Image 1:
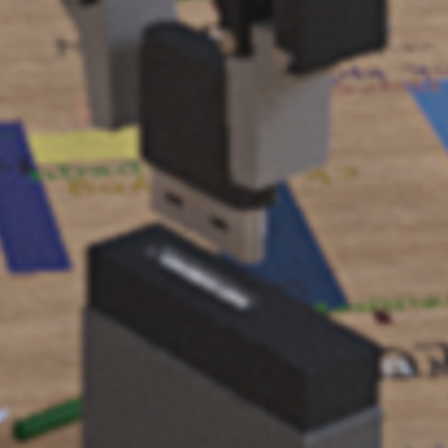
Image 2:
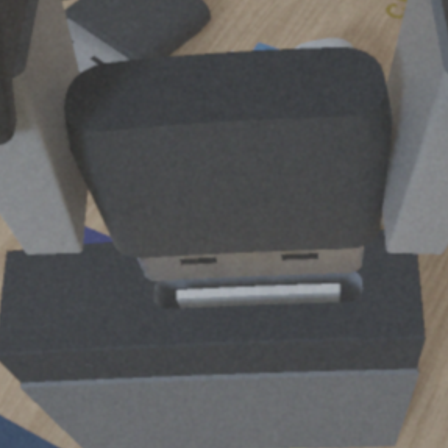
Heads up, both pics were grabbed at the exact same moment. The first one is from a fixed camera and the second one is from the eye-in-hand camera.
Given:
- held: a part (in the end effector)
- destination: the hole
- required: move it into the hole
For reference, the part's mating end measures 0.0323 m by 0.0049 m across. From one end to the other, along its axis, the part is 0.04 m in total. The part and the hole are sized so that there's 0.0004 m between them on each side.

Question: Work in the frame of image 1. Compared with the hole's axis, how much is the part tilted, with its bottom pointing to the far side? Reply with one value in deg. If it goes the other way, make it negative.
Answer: 0
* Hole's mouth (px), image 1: [203, 275]
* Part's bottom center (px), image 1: [205, 233]
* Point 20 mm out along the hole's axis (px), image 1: [205, 185]
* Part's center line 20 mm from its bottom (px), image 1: [206, 142]
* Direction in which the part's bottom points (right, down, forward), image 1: [0.01, 0.93, 0.36]
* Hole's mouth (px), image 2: [257, 288]
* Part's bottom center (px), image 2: [252, 262]
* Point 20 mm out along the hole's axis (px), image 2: [246, 224]
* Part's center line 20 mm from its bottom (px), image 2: [239, 187]
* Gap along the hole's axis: 9 mm
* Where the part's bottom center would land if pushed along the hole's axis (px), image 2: [256, 289]
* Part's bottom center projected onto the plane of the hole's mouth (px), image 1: [204, 275]
